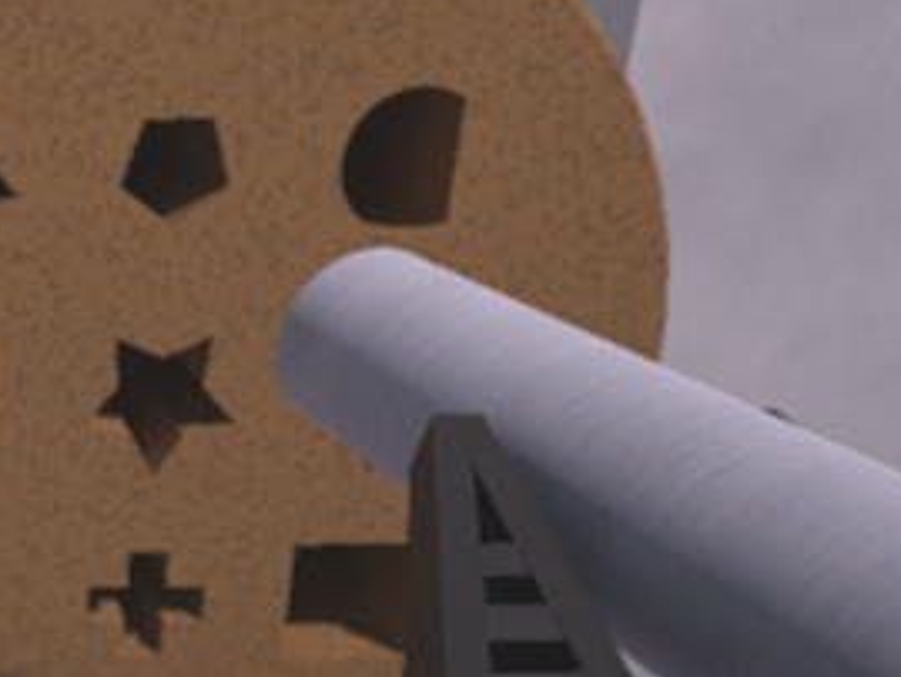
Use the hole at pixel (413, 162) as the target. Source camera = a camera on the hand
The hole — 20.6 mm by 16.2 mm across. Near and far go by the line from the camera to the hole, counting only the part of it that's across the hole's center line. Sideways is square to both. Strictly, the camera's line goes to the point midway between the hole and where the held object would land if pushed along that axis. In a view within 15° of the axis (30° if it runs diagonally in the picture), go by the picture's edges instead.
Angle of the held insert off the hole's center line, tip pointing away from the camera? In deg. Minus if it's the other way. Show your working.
If it were straight, the held insert would be seen about 25° from end-on
It's seen about 38° from end-on
Its back end leans 38 - 25 = 13° further from the camera, so its tip points nearer to the camera
Answer: -13

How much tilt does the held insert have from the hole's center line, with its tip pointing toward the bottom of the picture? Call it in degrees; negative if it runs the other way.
-1

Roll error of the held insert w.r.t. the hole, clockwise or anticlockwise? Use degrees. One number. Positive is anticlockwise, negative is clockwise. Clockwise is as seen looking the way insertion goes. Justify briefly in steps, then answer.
Across its tip, its midline runs from (342,410) to (370,255)
Matched to the hole, that would run from (341,410) to (370,255)
So it's rolled about 0°
Answer: 0

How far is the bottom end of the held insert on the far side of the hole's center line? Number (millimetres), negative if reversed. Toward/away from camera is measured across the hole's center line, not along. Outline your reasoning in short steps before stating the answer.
Tip at (355,335), hole at (413,162)
Gap along the axis ≈ 42.7 mm
Pushed straight in, it lands at (248,266)
Its miss has a component of 100.2 px nearer to the camera
Scale that way ≈ 6.69 px/mm
Offset = 100.2 / 6.69 = 15.0 mm
Answer: -15.0
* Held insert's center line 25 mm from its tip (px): (503,422)
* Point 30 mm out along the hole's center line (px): (520,187)
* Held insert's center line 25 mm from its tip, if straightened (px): (455,399)
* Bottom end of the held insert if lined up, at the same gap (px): (579,201)
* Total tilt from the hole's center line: 13°
